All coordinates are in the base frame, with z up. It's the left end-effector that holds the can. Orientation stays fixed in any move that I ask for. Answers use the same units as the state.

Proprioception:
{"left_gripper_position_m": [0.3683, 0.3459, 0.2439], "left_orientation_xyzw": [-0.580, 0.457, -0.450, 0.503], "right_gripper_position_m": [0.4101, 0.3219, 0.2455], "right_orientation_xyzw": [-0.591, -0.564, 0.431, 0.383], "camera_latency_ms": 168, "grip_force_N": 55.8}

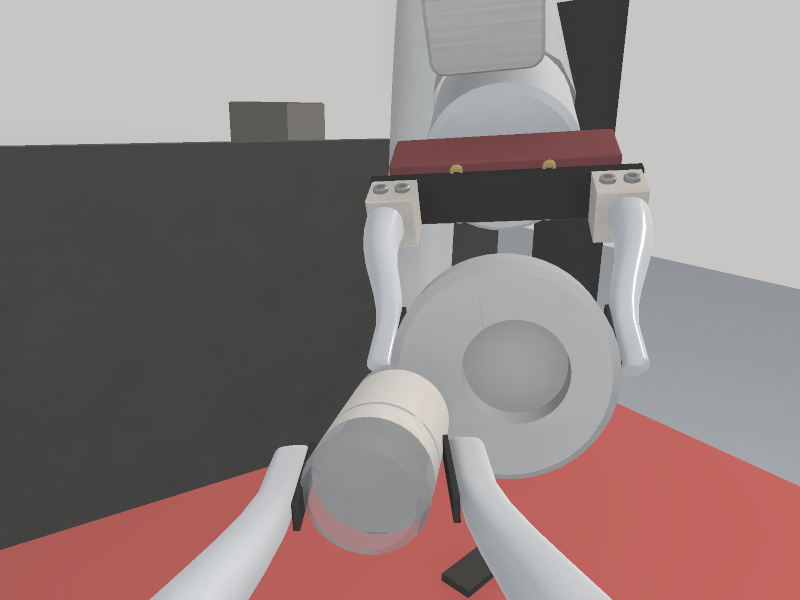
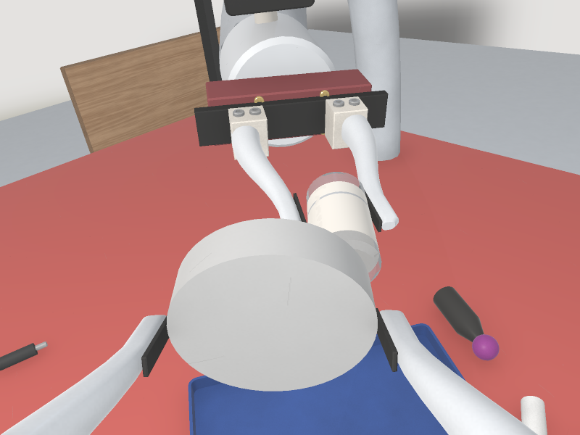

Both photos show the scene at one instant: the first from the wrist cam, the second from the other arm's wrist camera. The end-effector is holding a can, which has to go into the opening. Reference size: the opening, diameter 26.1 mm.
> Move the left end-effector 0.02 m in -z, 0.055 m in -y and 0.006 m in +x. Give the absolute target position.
[0.3743, 0.2909, 0.2239]
